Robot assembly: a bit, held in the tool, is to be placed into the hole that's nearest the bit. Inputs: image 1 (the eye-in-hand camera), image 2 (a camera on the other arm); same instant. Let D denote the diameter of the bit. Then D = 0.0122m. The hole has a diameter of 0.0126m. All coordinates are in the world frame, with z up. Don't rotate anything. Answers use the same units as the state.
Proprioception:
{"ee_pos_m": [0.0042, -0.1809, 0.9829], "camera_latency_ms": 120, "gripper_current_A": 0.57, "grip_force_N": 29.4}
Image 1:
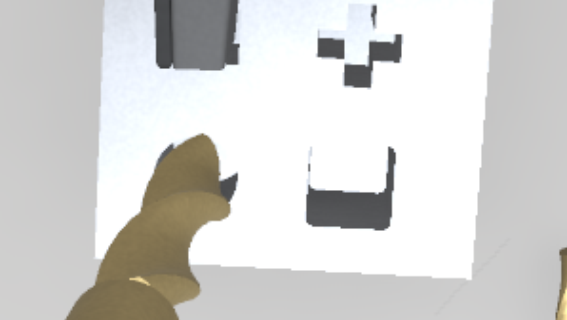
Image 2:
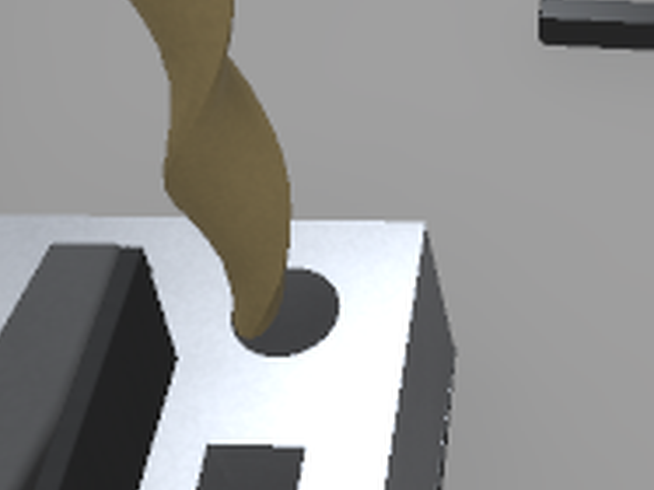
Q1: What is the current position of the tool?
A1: [0.0042, -0.1809, 0.9829]
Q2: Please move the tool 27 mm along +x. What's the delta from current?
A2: [0.0270, 0.0000, 0.0000]
